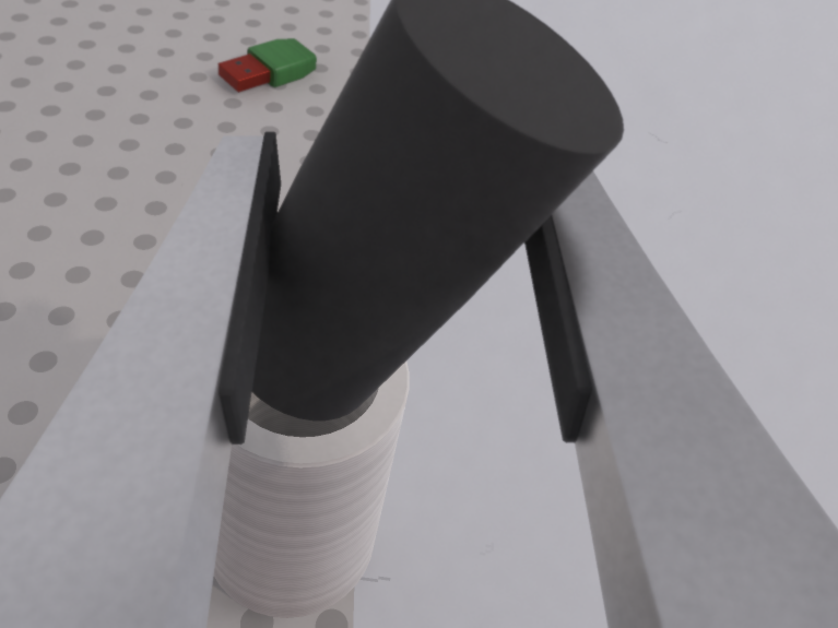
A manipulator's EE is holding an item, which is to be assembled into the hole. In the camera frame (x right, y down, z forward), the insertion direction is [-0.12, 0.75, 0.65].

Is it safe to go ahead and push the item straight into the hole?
Not yet. Tilt the item's upper end 21.3° left, pivoting on its tip. Move the item 11.7 mm farther from the camera. Then push it straight in.
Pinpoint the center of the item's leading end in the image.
[302, 347]
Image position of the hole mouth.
[303, 369]
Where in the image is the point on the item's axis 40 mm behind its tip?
[485, 96]
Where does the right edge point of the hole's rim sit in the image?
[380, 373]
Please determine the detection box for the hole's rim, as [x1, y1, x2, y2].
[225, 311, 380, 437]
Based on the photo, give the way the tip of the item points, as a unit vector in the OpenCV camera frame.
[-0.48, 0.66, 0.58]
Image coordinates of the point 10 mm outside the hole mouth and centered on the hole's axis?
[307, 324]
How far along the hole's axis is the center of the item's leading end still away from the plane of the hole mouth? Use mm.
19.7 mm
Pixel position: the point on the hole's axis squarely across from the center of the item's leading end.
[311, 275]
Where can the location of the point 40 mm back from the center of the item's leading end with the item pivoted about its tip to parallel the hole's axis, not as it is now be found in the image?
[324, 51]
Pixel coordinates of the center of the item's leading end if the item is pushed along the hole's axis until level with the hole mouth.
[295, 440]
